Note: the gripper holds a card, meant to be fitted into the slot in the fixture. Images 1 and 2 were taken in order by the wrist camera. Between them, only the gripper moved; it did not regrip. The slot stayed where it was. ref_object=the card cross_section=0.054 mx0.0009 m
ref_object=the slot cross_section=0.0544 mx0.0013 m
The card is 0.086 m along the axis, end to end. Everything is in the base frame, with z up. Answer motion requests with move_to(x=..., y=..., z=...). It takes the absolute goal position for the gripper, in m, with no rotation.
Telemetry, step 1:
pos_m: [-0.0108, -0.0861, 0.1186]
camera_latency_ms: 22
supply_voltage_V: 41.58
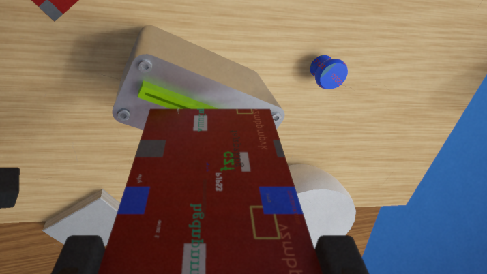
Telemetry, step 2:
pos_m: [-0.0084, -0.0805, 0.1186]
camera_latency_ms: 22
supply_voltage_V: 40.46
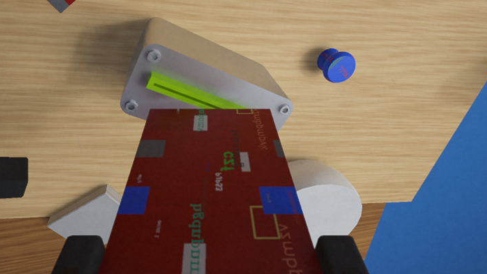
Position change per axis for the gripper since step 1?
[0.0024, 0.0056, 0.0000]
